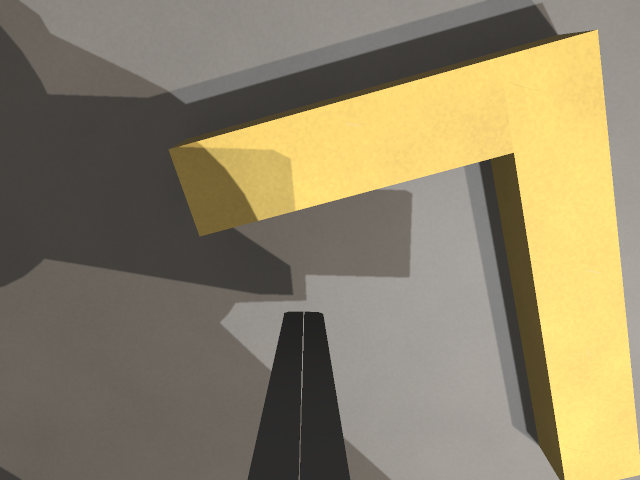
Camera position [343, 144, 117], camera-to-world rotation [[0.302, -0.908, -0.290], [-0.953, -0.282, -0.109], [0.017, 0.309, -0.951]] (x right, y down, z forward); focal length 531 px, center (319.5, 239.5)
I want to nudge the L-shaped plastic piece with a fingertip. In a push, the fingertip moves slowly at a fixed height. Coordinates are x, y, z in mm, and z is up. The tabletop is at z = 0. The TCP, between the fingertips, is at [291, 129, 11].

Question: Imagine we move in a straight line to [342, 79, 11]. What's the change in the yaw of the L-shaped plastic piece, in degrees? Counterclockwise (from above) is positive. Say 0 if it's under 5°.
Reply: 0

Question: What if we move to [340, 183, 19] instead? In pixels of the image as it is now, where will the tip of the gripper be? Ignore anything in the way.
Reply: [80, 10]
